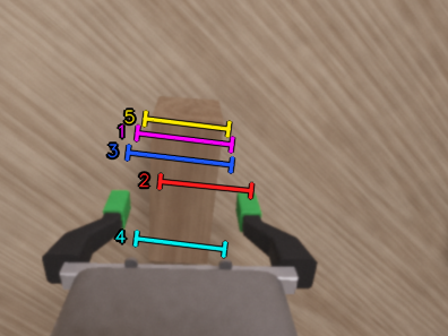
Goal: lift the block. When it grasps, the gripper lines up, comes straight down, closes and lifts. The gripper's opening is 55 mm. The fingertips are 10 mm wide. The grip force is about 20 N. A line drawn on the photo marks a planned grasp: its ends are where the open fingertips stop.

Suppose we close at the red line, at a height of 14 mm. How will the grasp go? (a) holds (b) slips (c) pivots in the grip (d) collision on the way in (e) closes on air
d
